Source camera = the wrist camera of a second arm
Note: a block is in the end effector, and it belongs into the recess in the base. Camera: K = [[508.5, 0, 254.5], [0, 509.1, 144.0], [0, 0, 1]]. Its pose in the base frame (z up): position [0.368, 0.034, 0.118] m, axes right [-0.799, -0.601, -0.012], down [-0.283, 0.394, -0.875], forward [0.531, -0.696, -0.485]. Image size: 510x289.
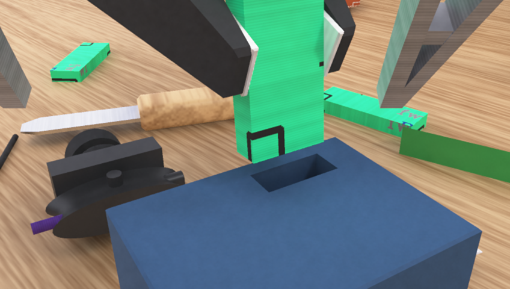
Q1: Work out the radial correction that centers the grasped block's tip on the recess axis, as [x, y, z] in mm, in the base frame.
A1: [-1.1, -4.4, 0.0]

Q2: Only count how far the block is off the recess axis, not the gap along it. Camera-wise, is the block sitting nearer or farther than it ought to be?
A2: nearer

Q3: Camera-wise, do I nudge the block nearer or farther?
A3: farther

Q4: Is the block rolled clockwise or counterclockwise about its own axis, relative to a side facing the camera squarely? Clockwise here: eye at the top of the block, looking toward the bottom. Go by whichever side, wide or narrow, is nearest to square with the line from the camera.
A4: counterclockwise

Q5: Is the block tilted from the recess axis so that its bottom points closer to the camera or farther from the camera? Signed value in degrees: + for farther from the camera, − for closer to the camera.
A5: -5

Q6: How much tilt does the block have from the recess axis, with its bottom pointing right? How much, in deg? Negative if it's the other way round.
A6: 3

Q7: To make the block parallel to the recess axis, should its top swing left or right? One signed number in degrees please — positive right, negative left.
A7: 3

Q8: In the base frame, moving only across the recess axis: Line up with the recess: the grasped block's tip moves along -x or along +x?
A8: -x

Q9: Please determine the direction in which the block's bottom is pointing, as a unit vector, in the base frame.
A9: [-0.09, 0.04, -1.00]

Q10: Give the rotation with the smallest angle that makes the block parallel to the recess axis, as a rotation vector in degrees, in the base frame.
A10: [-2, -5, 0]

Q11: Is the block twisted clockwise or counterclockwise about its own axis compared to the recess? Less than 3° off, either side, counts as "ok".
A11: ok

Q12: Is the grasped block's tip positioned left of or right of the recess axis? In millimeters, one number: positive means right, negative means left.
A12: -3.3

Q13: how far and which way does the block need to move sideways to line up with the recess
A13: 3.3 mm right

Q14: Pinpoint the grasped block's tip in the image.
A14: (280, 147)

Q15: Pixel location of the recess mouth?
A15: (294, 171)

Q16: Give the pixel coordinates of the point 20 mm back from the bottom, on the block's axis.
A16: (277, 61)

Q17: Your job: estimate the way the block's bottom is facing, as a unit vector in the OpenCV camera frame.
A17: [0.06, 0.91, 0.41]

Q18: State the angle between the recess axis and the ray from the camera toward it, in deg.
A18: 58

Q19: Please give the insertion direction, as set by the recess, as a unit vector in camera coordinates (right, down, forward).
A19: [0.01, 0.87, 0.48]

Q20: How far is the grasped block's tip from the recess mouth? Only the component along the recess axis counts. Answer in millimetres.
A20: 8.4 mm

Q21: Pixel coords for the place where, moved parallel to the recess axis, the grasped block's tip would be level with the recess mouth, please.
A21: (280, 178)

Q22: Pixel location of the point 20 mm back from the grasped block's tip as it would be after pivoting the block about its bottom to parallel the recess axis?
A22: (282, 63)
